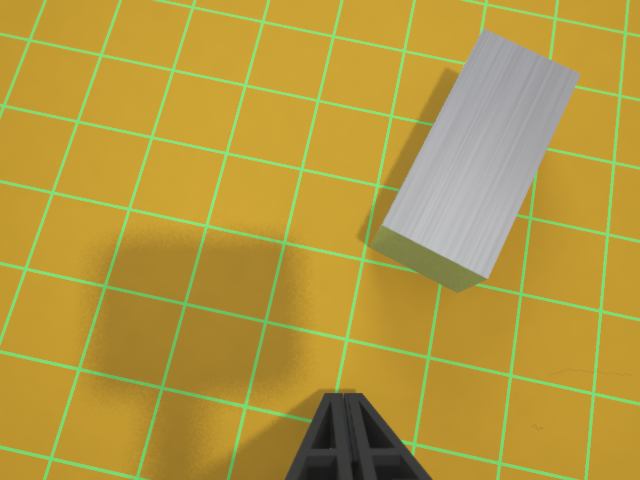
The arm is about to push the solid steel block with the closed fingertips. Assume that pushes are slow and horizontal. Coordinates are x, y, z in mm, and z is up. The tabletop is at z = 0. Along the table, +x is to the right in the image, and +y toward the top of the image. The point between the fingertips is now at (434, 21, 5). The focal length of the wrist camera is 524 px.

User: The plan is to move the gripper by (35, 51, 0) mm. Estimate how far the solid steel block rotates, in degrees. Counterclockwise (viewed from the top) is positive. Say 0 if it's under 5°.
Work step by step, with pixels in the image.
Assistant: The push goes from (343, 415) to (464, 229).
In the image, it goes mostly up.
The center of mass is at (470, 164). Projected to the push's height, it's at (462, 174).
The push's line passes right of the center of mass.
Pushing up, right of the center of mass, turns it counterclockwise.
Answer: 14
